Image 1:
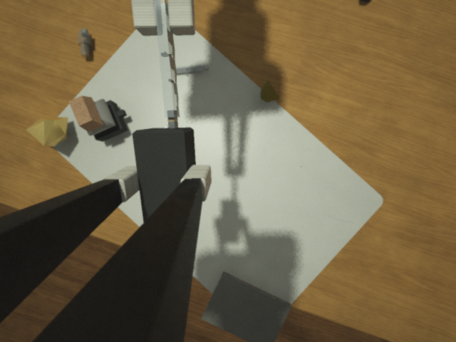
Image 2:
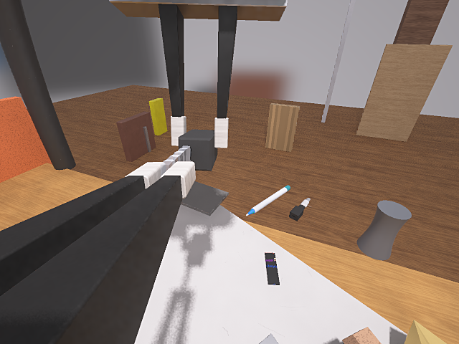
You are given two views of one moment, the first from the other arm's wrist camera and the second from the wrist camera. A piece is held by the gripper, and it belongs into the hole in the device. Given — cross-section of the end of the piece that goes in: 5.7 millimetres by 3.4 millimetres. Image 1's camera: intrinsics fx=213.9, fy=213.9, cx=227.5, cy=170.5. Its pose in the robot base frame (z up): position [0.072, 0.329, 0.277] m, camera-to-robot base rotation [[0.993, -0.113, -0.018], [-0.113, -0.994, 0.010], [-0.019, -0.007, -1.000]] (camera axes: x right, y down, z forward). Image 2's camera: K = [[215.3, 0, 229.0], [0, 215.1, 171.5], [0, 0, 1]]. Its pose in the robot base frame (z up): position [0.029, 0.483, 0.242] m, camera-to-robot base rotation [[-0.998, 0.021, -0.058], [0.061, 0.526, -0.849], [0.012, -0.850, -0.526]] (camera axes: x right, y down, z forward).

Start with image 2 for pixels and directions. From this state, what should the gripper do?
It's lined up and straight, so push it straight in.
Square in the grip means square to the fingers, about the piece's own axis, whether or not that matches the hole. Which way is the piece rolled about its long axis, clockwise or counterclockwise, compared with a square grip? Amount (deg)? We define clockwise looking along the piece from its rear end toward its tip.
Can't tell exactly from this view: probably between 9° clockwise and 19° counterclockwise. A closer look or another angle would help.
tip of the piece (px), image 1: [173, 128]
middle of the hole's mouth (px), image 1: [173, 128]
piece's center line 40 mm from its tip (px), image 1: [165, 30]
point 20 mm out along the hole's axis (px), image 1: [170, 82]
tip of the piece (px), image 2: [188, 152]
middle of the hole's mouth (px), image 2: [188, 151]
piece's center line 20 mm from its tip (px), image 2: [181, 159]
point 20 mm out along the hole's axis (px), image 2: [180, 159]
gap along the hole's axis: 0.2 mm
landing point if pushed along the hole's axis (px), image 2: [188, 152]
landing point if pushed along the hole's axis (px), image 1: [173, 128]
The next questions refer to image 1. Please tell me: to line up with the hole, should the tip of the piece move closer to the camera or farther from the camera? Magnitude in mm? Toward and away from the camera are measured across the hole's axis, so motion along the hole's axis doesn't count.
closer, 0.1 mm
